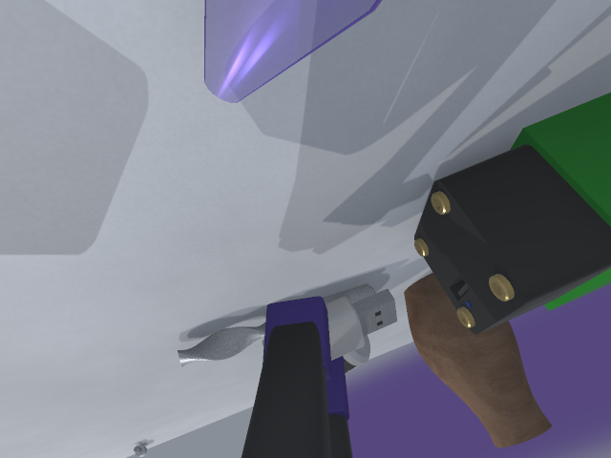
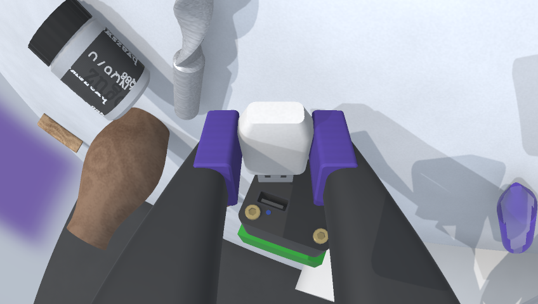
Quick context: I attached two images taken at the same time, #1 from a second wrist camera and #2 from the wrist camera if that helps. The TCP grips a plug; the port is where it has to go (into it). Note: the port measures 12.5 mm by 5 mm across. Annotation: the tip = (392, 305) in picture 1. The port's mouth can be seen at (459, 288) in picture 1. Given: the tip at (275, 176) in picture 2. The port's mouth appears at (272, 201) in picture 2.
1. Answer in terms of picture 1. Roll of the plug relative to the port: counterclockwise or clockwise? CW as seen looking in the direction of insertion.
Counterclockwise
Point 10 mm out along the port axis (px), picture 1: (429, 301)
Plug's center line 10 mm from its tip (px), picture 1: (362, 318)
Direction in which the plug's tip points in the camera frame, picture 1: [0.92, -0.38, 0.07]
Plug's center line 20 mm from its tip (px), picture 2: (275, 151)
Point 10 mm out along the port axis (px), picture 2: (272, 193)
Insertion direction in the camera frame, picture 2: [0.00, 0.45, 0.90]
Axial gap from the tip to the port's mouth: 20.4 mm
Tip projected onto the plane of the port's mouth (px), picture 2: (275, 194)
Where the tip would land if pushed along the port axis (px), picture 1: (453, 279)
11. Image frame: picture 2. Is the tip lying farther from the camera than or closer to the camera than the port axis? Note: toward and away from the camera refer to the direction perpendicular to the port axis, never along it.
Farther
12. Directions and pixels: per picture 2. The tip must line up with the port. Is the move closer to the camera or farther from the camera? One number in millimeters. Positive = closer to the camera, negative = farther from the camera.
3.0
